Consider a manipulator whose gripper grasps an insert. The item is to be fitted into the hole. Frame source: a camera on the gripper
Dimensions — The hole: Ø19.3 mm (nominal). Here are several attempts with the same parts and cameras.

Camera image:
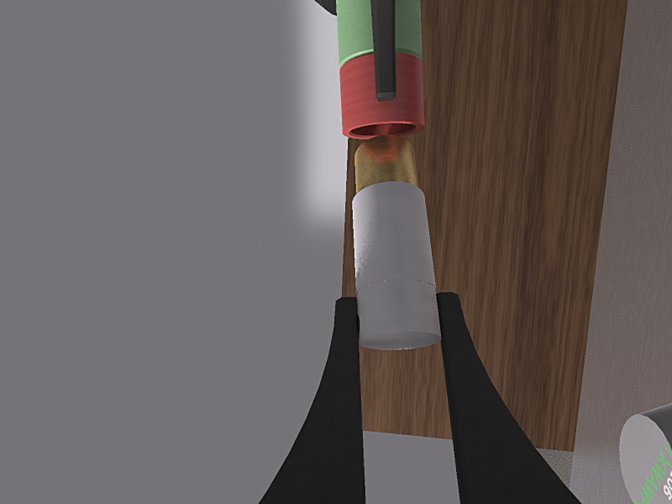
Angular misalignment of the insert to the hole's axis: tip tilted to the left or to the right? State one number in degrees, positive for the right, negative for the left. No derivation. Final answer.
-2
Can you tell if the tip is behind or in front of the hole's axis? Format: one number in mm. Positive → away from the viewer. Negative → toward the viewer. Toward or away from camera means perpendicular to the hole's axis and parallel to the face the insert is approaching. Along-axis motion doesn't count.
2.1
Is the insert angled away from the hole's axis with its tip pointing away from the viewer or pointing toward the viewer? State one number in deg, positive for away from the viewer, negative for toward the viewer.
29

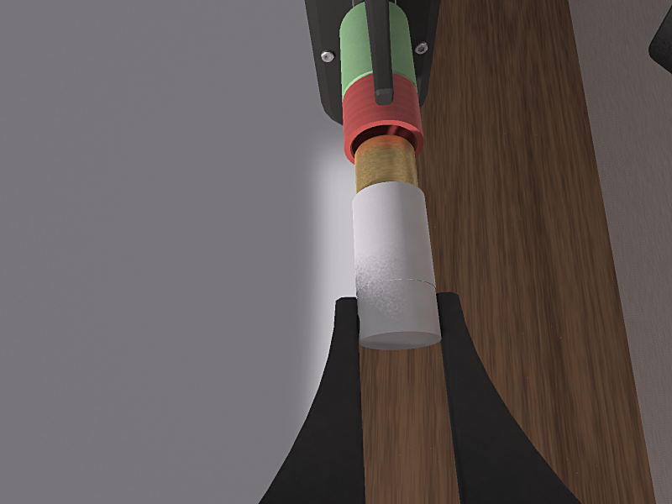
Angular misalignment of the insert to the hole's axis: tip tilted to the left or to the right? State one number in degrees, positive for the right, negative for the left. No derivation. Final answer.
0
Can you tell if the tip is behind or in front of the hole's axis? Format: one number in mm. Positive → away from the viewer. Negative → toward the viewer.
0.0
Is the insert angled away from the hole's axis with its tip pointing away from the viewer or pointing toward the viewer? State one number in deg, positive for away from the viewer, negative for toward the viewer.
0

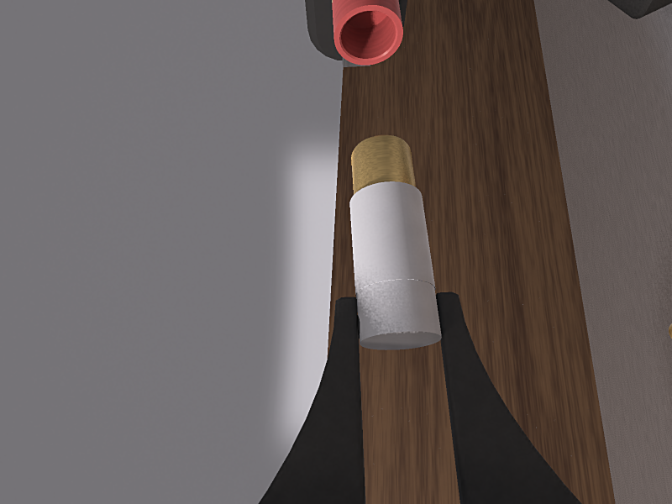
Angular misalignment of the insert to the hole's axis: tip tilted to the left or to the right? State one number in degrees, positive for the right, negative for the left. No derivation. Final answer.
0
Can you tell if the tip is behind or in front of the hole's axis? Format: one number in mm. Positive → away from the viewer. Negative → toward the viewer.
0.0
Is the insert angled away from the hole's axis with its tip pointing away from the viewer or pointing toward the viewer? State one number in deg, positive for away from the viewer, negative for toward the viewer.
0

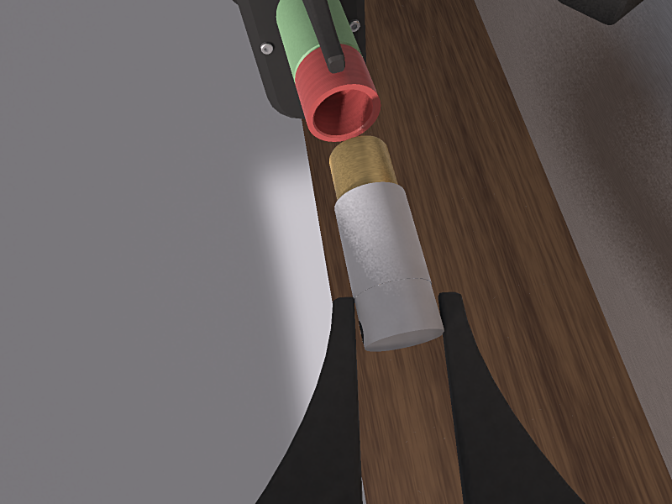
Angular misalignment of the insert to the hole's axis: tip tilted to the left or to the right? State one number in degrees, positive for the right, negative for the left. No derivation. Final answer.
4
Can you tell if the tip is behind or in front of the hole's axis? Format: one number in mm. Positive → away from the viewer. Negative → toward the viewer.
-0.1
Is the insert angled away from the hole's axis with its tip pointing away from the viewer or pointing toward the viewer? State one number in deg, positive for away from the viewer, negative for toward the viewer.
-1

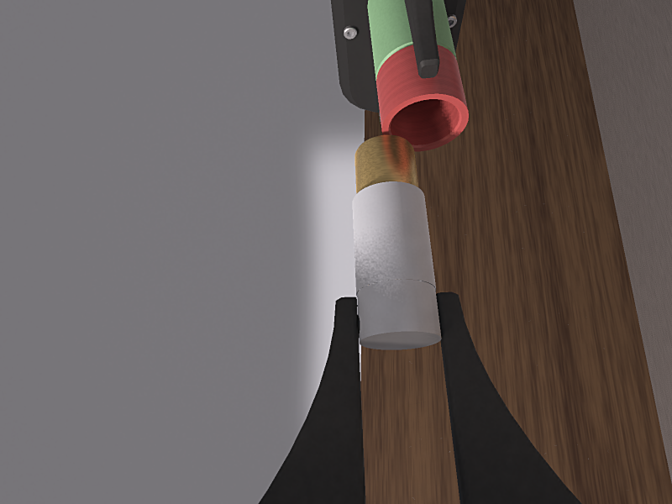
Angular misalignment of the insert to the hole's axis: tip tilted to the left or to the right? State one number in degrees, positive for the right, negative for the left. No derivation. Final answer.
1
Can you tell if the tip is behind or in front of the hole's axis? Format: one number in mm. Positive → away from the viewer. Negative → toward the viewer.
7.5
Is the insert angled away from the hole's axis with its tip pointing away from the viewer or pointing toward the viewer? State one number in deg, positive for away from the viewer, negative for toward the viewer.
1

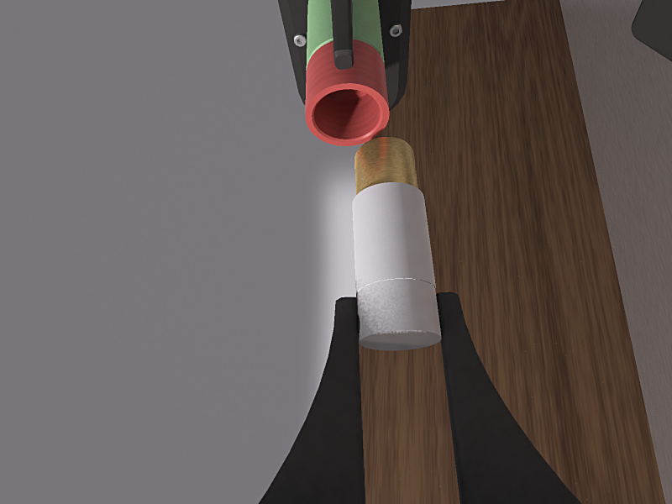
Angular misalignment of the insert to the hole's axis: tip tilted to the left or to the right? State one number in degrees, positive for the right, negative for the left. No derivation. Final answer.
0
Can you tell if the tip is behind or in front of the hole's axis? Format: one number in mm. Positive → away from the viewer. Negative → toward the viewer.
11.8
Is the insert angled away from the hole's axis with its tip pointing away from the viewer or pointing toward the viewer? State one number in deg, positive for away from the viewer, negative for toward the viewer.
-2

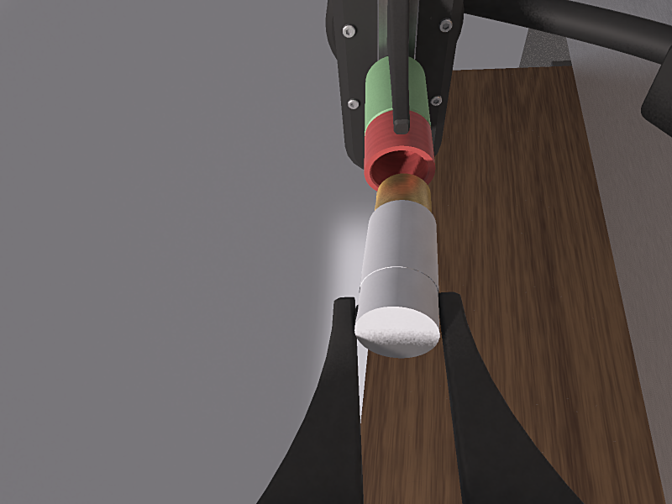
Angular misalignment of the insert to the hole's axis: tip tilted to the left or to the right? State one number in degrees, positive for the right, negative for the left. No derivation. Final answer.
3
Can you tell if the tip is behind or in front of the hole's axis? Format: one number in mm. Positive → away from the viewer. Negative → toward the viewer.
1.7
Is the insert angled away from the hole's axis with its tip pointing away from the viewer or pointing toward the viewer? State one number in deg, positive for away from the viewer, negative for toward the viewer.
14

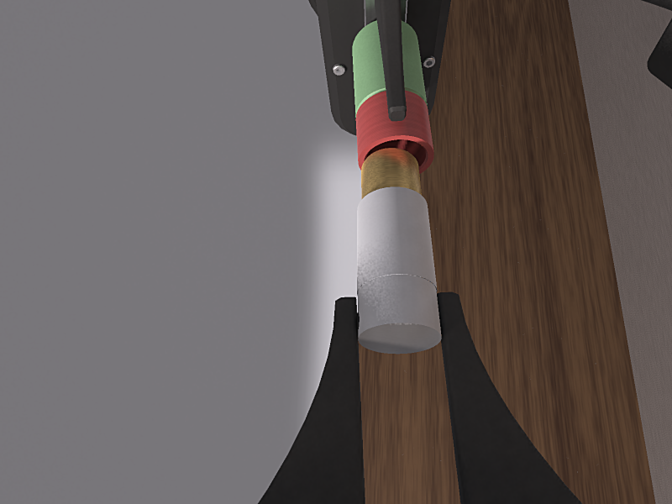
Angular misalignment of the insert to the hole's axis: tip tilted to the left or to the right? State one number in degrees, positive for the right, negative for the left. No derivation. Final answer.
1
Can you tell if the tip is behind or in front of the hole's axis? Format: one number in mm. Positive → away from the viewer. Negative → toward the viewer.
-1.3
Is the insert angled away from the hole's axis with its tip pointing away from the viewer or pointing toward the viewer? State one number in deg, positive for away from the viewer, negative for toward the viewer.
9
